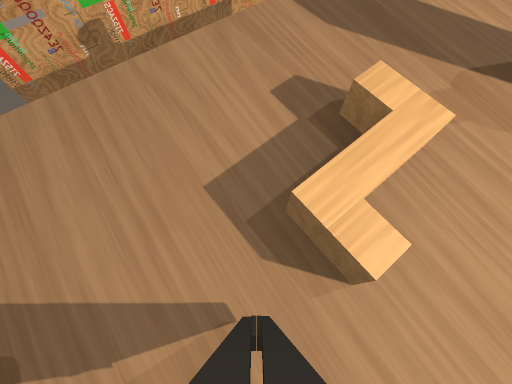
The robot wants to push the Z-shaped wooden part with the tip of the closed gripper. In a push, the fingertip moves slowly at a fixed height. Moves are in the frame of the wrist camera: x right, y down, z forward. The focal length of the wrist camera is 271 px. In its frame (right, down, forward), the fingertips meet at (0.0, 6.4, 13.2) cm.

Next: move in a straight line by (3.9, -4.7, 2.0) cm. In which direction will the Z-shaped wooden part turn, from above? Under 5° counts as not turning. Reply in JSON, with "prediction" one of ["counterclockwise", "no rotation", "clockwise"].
{"prediction": "no rotation"}

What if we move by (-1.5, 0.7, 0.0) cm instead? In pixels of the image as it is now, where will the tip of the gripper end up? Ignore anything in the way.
(224, 336)

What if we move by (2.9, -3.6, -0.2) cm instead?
(315, 251)
